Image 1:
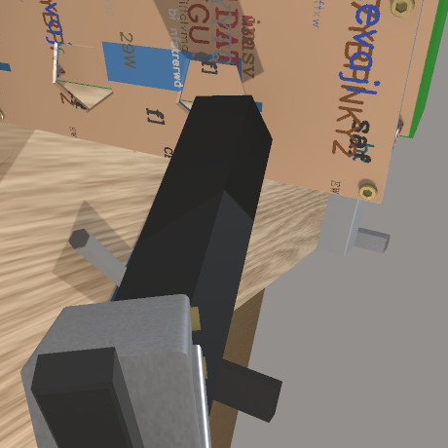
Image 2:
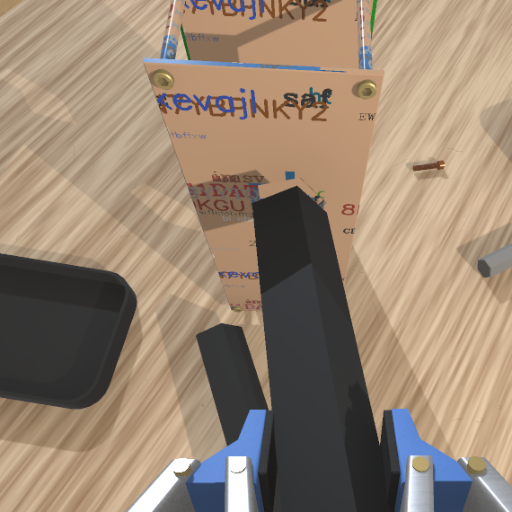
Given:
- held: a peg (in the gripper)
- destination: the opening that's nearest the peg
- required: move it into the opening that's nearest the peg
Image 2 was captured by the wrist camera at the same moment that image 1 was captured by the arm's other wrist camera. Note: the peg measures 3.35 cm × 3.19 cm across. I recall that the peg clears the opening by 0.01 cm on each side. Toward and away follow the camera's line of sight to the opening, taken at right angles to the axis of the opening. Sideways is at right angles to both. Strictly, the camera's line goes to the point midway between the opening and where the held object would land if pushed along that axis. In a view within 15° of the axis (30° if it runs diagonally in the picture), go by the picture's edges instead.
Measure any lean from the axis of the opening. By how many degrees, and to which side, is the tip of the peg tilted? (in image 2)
8° to the left
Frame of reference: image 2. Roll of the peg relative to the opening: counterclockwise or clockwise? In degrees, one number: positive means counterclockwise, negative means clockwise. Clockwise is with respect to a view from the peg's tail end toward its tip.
3
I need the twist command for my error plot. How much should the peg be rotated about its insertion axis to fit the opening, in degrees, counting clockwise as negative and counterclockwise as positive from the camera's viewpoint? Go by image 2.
-3°
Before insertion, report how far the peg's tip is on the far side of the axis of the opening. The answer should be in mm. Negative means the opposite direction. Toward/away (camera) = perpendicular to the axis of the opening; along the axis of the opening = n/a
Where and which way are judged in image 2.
-15.7
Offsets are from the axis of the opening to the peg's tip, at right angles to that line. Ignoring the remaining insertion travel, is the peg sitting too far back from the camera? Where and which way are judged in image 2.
No.
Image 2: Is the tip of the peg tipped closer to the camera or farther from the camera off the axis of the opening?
farther
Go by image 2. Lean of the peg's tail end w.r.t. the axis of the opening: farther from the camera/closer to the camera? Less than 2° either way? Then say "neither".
closer
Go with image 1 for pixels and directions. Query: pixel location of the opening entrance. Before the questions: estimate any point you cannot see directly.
(212, 97)
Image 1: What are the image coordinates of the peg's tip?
(228, 125)
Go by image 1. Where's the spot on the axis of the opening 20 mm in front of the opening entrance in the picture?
(190, 118)
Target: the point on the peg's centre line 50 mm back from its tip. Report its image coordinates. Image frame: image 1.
(198, 219)
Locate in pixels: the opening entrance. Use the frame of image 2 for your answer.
(288, 201)
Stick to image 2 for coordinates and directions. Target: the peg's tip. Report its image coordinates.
(287, 215)
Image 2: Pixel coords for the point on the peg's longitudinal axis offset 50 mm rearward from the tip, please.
(301, 304)
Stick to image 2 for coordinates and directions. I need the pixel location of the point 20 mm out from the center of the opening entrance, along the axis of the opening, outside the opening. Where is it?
(287, 236)
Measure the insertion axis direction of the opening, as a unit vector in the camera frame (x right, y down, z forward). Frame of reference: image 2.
[-0.01, -0.93, 0.38]
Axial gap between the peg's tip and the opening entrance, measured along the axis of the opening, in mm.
19.2 mm
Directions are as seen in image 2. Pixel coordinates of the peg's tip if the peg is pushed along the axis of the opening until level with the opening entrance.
(288, 180)
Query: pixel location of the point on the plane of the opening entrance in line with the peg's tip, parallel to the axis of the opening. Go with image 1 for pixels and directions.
(247, 103)
